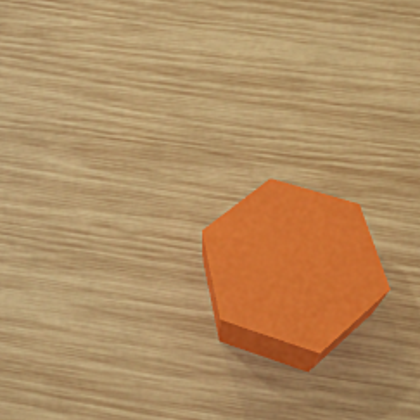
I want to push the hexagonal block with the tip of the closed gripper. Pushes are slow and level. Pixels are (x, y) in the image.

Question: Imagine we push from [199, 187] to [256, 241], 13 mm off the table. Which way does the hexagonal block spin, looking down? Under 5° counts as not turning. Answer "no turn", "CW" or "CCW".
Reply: no turn
